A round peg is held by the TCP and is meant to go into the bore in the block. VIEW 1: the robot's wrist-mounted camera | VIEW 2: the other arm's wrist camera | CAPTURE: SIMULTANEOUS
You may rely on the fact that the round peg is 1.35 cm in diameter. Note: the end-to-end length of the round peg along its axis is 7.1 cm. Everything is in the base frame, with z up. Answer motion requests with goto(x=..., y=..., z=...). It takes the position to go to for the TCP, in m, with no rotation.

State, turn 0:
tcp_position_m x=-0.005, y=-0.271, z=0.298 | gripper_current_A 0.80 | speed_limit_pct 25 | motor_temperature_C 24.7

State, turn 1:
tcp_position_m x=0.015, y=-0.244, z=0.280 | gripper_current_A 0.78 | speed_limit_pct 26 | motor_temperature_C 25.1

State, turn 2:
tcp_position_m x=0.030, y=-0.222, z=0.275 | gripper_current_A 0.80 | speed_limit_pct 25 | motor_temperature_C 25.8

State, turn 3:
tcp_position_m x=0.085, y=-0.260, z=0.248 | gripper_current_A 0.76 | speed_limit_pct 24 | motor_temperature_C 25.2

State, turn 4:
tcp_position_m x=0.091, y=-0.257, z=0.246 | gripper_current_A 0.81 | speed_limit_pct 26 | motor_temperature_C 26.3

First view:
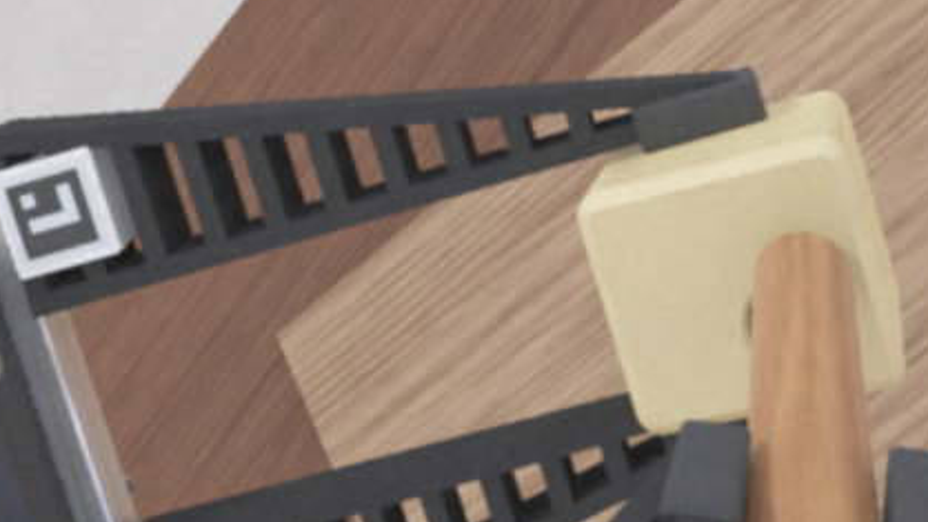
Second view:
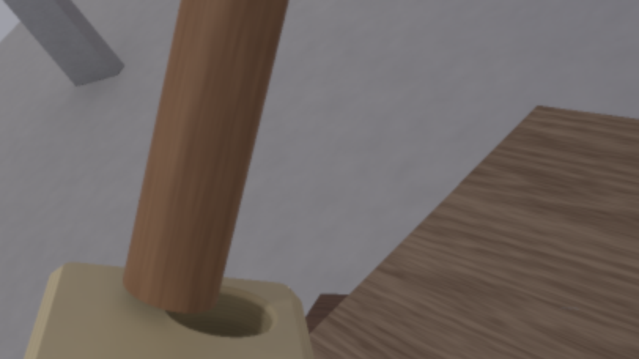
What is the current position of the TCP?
x=0.091, y=-0.257, z=0.246
